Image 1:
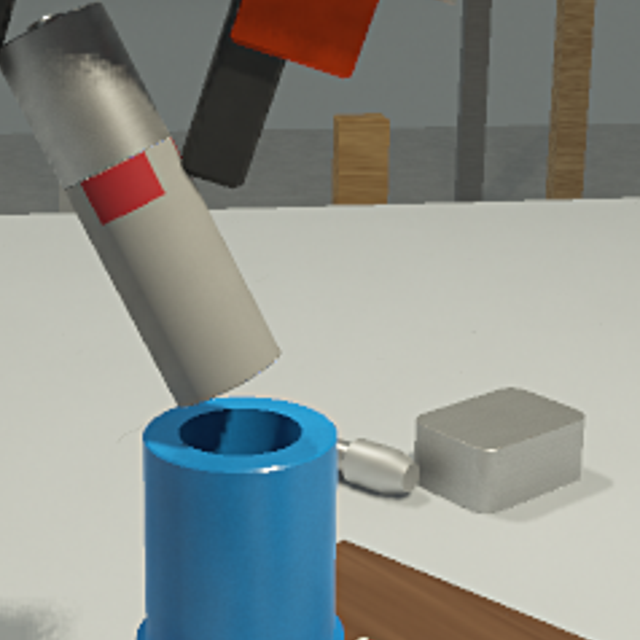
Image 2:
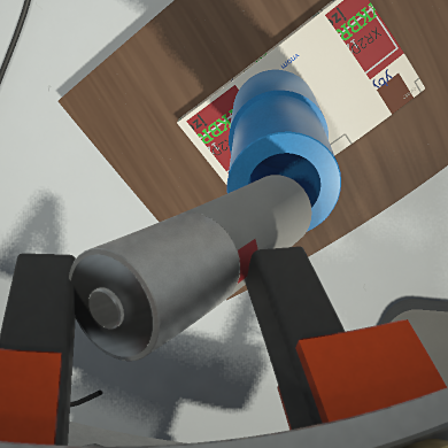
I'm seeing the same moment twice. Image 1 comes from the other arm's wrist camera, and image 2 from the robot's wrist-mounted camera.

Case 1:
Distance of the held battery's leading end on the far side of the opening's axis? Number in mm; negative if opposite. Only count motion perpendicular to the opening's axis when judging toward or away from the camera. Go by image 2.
1.7
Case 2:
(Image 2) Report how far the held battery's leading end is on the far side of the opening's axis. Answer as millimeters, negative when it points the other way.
1.7
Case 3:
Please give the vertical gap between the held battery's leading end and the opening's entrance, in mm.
10.9 mm
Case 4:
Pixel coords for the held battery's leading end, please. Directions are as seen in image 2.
[277, 210]
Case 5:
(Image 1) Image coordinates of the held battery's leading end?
[229, 379]
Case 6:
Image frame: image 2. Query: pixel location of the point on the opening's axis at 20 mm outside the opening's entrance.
[287, 220]
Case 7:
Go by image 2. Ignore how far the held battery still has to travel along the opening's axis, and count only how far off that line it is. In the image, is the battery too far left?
Yes
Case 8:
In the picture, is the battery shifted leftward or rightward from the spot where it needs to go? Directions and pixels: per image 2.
It's shifted leftward.
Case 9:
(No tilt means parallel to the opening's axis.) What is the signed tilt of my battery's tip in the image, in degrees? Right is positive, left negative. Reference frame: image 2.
23°
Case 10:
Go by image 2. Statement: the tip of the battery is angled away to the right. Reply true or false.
true
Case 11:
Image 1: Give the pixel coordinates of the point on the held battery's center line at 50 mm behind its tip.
[100, 130]
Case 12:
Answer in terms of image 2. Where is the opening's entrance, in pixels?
[284, 187]
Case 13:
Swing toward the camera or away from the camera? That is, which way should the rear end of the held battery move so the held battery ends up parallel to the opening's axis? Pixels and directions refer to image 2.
Away
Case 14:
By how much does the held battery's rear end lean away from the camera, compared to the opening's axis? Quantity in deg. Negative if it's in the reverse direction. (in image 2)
-16
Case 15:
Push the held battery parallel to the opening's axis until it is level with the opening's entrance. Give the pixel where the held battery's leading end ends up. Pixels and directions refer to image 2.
[276, 193]
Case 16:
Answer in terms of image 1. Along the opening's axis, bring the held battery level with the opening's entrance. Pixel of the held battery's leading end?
[230, 436]
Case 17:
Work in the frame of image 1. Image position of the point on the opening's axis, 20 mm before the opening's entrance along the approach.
[240, 327]
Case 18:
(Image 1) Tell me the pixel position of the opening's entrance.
[240, 431]
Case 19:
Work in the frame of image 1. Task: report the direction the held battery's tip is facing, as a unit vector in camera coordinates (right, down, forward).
[0.44, 0.89, 0.15]
